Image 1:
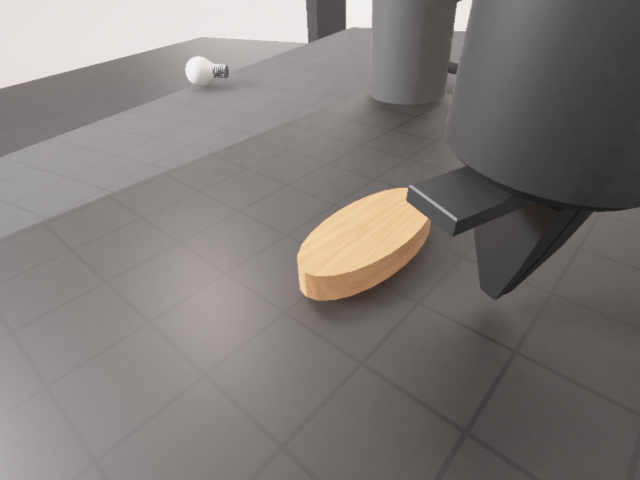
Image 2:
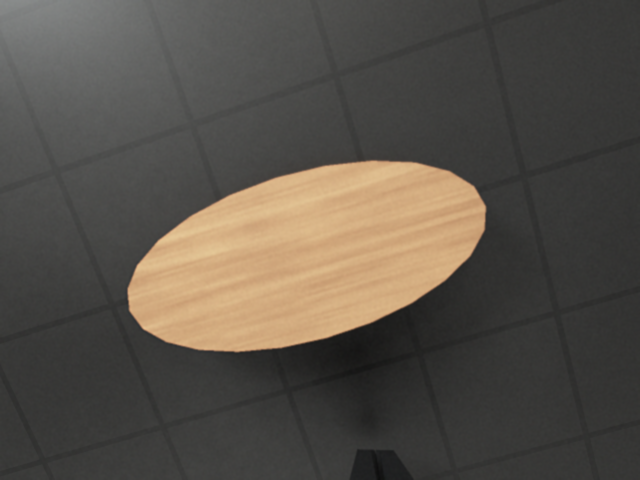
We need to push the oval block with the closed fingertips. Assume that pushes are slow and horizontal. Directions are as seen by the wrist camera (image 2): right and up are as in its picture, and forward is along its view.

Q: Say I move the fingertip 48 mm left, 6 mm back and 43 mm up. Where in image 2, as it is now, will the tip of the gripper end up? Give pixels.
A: (198, 309)

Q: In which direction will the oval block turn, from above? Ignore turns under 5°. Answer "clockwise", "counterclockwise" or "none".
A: clockwise

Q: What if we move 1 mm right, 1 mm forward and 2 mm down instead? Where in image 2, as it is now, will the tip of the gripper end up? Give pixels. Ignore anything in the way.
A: (376, 462)
